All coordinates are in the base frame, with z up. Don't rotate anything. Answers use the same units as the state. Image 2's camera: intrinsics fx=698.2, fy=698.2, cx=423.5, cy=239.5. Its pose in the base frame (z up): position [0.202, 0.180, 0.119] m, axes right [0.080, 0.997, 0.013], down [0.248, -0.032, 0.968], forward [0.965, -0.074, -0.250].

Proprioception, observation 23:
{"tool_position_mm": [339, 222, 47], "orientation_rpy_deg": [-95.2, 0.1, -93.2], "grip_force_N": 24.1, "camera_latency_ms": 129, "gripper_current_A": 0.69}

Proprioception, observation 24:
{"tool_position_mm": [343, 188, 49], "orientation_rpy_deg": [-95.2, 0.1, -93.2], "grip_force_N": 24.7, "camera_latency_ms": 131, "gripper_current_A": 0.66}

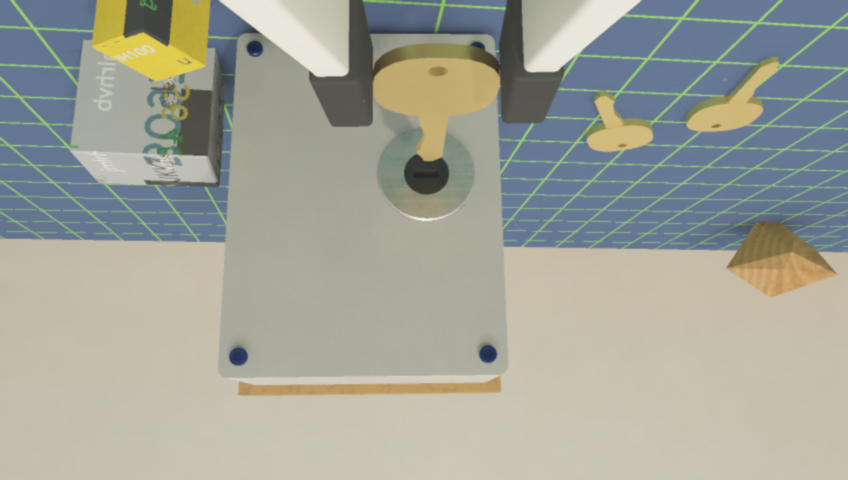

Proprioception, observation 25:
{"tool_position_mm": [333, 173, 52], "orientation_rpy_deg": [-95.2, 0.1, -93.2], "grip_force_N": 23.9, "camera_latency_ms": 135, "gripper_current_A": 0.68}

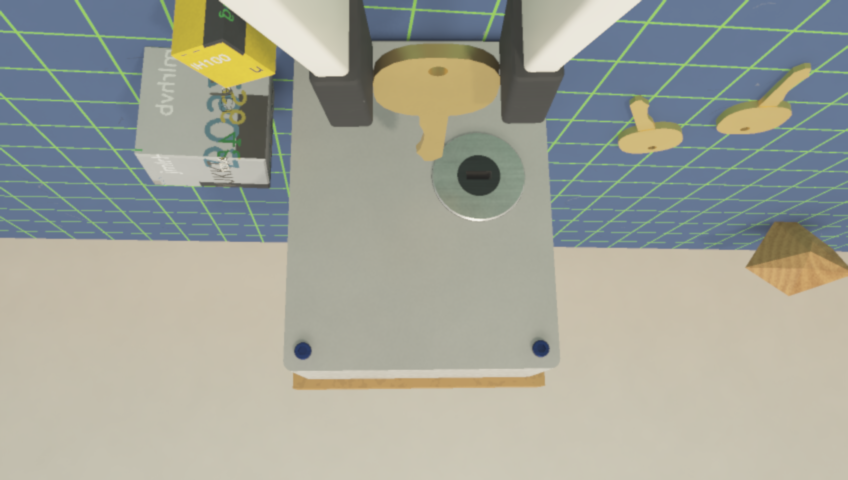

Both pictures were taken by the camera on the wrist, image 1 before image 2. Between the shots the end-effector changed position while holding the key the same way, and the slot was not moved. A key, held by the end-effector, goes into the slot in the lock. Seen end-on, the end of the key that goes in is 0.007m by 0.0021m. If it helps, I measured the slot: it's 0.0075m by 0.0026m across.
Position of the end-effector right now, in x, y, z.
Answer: [333, 173, 52]
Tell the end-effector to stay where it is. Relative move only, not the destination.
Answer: [0, 0, 0]
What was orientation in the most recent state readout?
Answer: [-95.2, 0.1, -93.2]
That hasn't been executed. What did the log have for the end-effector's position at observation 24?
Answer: [343, 188, 49]
